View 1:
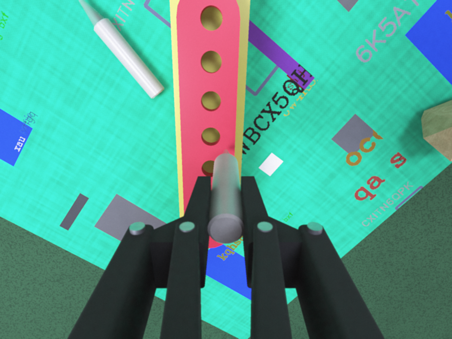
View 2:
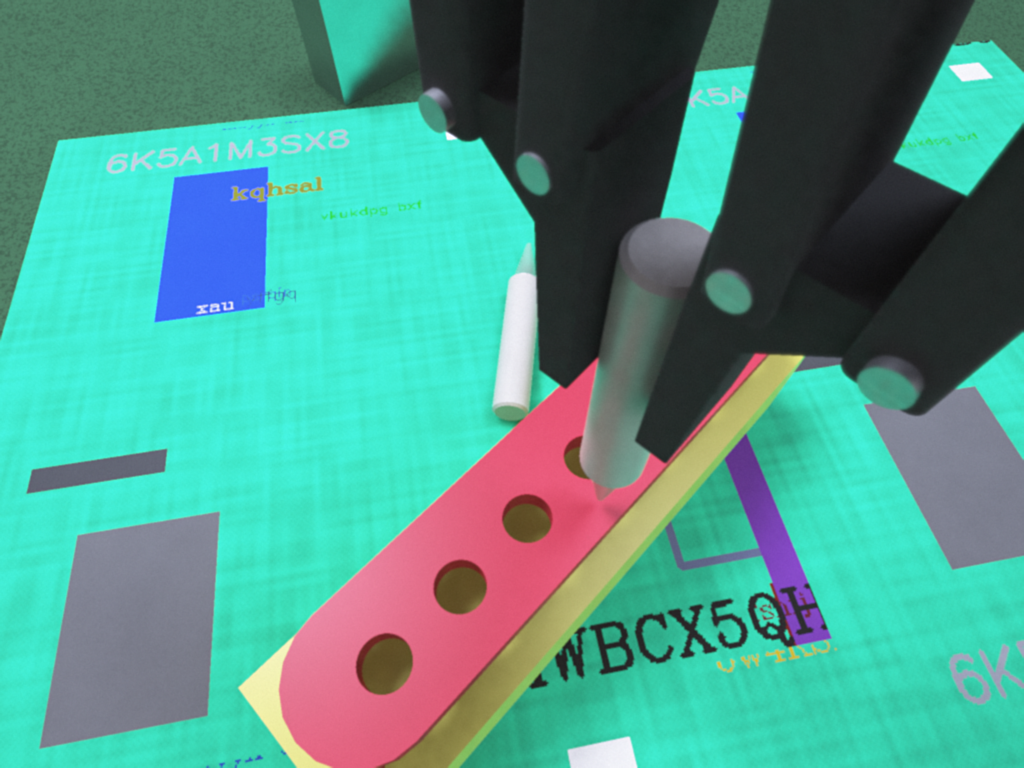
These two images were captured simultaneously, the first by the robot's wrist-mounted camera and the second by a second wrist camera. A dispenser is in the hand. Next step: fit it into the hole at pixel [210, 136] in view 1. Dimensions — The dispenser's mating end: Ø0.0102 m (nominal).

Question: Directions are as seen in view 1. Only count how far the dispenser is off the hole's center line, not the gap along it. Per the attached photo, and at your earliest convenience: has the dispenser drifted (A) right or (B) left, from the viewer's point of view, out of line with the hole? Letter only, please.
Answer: A
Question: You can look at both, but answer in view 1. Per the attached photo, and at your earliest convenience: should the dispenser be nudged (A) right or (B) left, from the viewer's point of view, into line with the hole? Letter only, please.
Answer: B
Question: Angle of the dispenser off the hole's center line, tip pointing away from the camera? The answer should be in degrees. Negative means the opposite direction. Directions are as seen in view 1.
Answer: -1
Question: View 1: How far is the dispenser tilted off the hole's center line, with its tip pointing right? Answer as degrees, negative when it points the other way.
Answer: 1
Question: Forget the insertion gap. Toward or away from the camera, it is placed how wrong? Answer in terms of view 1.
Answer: Too far away from the camera
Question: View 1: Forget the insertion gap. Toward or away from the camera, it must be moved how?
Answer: Toward the camera
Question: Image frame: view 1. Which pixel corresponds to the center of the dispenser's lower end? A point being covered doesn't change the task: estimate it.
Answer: (226, 150)
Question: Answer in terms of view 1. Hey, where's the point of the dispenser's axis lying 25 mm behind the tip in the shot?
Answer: (226, 166)
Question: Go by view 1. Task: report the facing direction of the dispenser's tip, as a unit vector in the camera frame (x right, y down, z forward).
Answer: [0.00, -0.41, 0.91]
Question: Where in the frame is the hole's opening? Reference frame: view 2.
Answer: (587, 456)
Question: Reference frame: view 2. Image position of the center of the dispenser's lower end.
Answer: (600, 497)
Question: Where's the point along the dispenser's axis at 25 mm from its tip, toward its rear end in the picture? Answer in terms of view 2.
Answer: (613, 453)
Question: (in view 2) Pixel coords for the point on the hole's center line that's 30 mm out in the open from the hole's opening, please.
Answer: (602, 398)
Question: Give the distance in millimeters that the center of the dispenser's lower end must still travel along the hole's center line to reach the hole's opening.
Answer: 4.4 mm
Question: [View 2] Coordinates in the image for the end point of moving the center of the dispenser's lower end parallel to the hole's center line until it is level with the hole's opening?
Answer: (598, 503)
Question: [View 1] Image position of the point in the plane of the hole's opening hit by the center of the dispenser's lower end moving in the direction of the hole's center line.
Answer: (225, 148)
